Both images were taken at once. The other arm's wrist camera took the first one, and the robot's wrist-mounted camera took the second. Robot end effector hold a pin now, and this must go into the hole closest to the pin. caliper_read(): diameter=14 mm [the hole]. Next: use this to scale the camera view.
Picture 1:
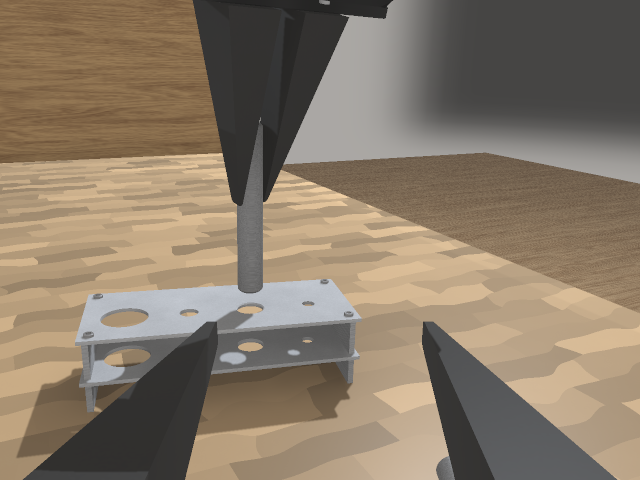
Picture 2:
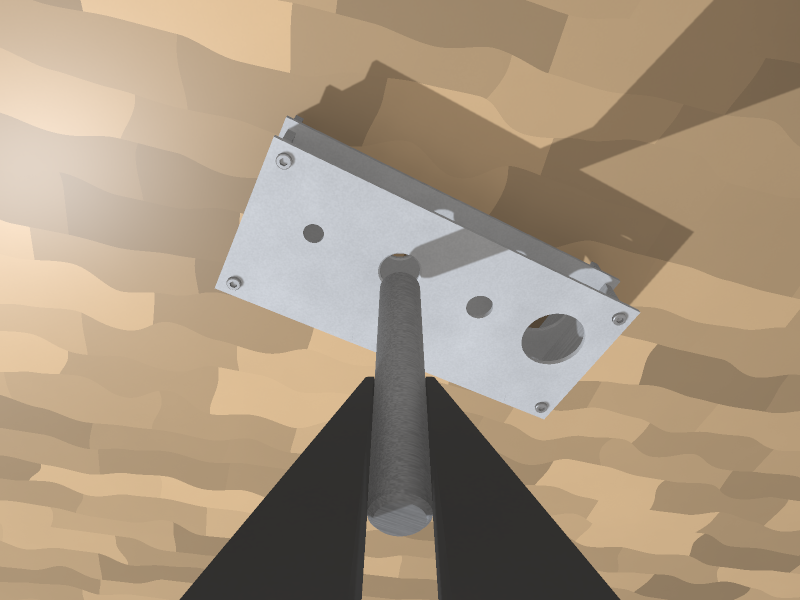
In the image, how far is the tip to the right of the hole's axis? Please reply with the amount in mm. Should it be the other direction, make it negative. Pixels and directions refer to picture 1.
0
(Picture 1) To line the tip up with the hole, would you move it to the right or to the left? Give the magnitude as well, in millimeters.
0 mm
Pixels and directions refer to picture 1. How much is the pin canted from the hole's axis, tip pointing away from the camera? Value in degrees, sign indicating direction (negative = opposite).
0
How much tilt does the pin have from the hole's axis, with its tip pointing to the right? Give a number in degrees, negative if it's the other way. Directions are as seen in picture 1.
0
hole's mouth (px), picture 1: [250, 308]
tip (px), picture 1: [250, 289]
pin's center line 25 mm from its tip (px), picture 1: [250, 245]
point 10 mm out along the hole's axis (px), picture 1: [250, 290]
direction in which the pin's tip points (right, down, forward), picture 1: [-0.03, 0.96, 0.29]
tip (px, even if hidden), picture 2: [399, 287]
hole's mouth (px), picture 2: [400, 271]
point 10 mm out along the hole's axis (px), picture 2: [400, 287]
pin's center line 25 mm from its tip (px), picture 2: [399, 332]
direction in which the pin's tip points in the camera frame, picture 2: [0.00, -0.54, 0.84]
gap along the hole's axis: 11 mm
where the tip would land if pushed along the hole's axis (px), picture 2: [399, 271]
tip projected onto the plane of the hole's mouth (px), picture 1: [250, 308]
